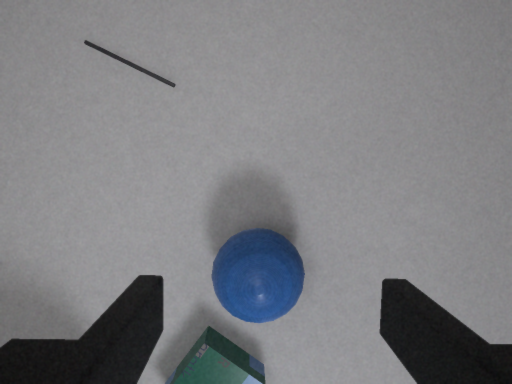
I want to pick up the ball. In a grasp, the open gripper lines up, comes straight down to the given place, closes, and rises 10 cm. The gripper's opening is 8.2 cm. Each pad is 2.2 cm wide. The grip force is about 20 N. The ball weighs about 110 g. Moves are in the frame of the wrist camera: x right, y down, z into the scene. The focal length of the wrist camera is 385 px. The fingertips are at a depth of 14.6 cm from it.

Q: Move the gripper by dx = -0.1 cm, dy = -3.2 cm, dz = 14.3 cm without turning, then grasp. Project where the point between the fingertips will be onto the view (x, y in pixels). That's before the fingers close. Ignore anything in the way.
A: (263, 206)

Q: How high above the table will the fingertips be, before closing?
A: 3.9 cm

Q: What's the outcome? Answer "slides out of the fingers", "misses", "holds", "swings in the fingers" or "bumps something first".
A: misses
